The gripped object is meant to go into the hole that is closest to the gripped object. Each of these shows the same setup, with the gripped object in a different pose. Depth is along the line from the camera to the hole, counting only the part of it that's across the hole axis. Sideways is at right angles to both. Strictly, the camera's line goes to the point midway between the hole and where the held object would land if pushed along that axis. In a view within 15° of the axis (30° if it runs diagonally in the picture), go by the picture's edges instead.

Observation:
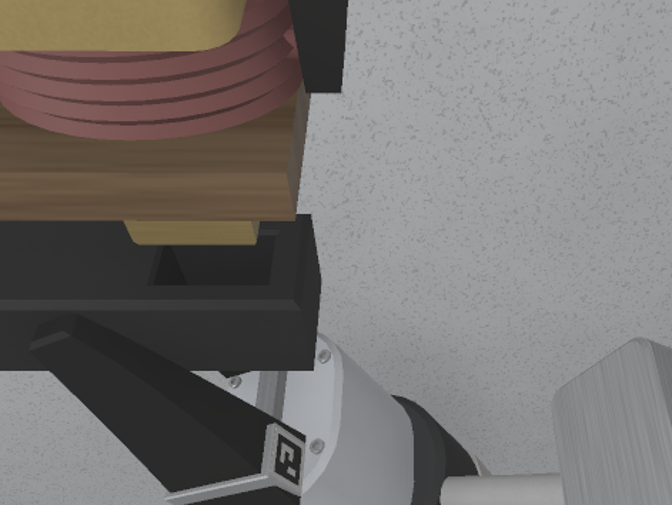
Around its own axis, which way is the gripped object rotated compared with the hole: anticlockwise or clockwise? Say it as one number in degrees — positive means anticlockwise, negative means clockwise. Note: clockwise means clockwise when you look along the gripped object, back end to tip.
0
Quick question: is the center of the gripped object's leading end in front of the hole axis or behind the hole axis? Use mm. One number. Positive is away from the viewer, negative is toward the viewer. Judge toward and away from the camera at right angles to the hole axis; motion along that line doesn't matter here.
0.0
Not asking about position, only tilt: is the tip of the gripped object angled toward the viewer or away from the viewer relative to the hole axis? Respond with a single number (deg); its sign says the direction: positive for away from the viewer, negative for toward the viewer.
0
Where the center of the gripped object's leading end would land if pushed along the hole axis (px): [215, 257]

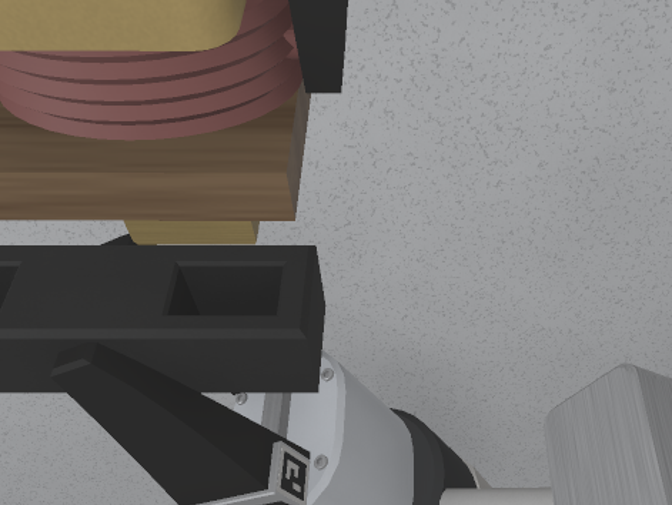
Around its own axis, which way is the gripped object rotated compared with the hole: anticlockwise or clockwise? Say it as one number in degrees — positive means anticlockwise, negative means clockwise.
0
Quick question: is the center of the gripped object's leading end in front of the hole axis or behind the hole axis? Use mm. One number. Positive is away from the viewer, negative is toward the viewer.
0.0
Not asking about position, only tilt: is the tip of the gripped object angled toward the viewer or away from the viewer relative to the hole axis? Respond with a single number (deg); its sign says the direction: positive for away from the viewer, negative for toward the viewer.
0
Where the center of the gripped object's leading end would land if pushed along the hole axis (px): [226, 287]

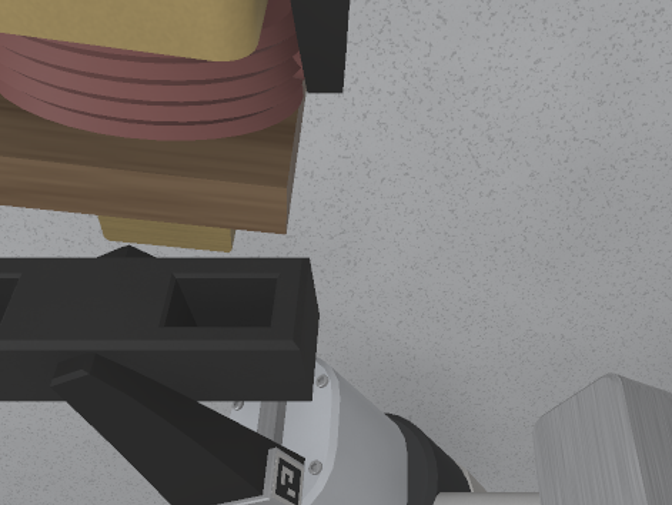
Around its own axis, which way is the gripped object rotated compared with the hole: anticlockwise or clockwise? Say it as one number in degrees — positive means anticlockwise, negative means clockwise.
0
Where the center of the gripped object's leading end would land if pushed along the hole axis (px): [208, 303]

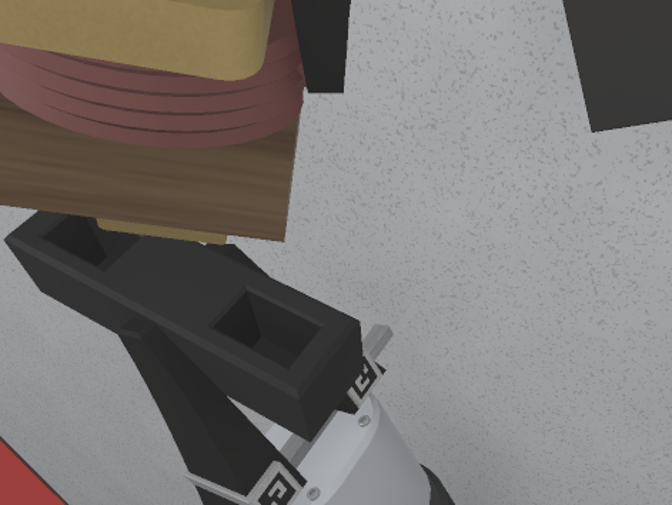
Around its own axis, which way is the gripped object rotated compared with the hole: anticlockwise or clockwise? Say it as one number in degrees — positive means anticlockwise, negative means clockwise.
30
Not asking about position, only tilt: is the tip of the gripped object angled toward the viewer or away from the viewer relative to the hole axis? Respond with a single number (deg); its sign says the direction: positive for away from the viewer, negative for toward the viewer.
7
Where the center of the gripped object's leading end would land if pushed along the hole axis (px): [219, 334]
